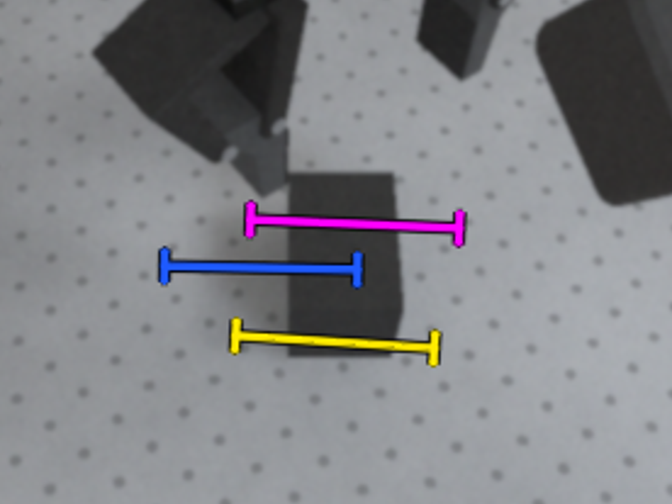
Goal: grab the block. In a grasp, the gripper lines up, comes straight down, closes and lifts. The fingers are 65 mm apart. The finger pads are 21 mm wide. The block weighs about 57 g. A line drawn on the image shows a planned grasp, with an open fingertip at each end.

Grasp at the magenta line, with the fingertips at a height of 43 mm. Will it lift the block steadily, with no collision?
No.
